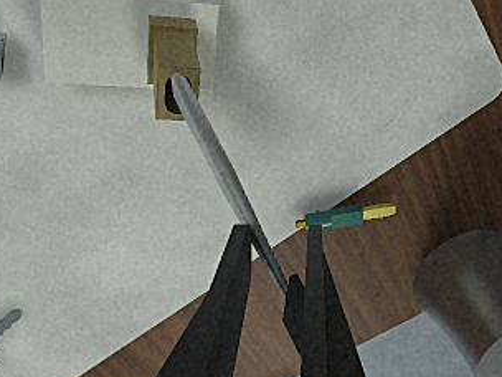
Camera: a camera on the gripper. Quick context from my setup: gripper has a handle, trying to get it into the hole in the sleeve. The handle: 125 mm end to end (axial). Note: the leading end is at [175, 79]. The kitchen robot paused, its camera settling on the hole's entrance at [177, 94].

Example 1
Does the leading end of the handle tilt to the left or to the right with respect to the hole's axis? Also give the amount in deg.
Left, 15°

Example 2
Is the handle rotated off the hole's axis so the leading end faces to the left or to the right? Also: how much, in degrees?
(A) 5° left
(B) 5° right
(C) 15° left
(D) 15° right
C

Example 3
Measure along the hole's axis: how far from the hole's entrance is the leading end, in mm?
4 mm

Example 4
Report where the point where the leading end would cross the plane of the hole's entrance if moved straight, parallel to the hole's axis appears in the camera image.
[175, 74]

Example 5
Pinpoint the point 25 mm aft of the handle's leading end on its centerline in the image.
[204, 135]

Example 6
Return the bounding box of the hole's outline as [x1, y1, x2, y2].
[164, 74, 191, 113]

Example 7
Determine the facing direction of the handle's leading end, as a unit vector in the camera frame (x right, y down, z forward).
[-0.46, -0.77, 0.44]

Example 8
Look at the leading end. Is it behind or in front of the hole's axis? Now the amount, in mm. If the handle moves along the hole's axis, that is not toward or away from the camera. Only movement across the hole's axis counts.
In front, 7 mm

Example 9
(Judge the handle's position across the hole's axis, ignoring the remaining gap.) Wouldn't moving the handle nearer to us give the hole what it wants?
No

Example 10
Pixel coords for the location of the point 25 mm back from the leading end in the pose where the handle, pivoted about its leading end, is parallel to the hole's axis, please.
[180, 112]

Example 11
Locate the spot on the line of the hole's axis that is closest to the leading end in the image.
[178, 99]

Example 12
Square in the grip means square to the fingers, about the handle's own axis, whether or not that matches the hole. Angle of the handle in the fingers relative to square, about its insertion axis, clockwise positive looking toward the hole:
+7°

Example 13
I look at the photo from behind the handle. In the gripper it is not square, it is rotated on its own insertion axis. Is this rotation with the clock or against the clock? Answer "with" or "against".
with

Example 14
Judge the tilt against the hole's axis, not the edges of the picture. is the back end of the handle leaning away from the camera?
yes

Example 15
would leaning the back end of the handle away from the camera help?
no

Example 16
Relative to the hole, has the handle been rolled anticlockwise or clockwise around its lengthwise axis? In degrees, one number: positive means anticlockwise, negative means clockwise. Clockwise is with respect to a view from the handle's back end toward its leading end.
13

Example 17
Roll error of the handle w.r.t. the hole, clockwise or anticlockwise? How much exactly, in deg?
Anticlockwise, 13°

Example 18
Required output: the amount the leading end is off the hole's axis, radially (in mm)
7 mm
